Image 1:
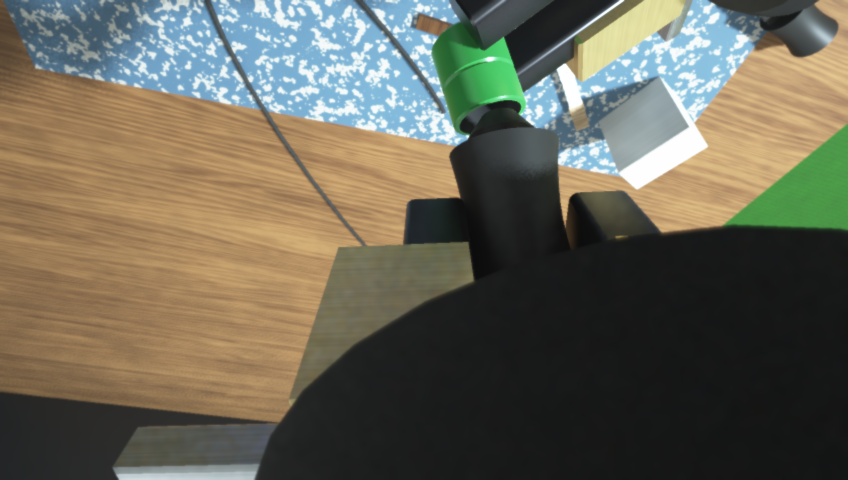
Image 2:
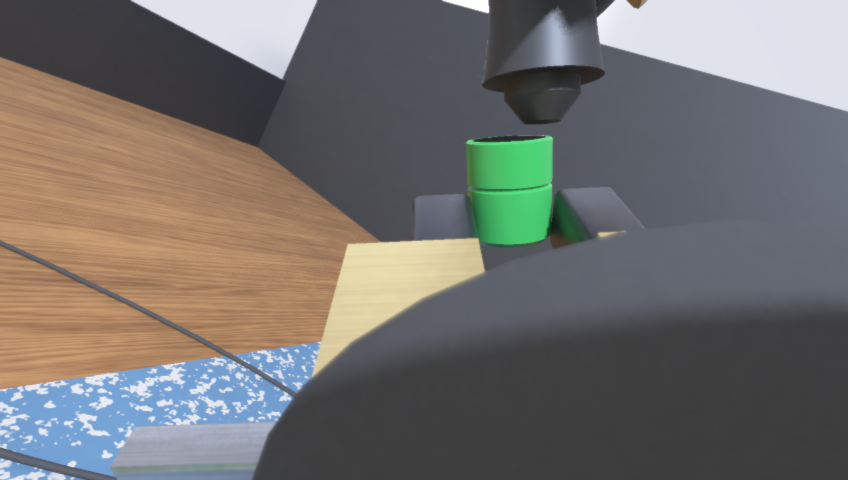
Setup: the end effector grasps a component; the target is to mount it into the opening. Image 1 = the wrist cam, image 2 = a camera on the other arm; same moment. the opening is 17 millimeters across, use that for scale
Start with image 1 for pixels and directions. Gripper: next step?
Tilt the component's rear end 10° right, pivoting on its leading end. Shift the component 2.1 mm left and 7.3 mm away from the camera. Then slide it straight in.

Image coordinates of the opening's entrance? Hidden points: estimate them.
(490, 117)

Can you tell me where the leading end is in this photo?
(498, 115)

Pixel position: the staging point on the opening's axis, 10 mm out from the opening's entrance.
(501, 152)

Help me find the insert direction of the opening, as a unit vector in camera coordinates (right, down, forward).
[-0.26, -0.94, 0.20]

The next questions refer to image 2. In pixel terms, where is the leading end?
(542, 122)

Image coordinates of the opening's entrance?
(508, 138)

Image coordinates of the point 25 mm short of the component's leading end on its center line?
(540, 5)

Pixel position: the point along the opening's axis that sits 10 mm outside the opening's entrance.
(508, 93)

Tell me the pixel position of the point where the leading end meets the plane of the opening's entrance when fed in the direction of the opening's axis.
(541, 137)

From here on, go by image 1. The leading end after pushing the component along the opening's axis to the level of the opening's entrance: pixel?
(494, 103)

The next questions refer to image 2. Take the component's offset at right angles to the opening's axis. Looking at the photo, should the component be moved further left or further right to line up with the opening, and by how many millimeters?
Further left, 7.5 mm

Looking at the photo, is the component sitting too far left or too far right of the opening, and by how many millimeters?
Too far right, 7.5 mm

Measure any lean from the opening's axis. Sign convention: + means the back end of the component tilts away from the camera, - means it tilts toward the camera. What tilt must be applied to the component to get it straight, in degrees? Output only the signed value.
-10
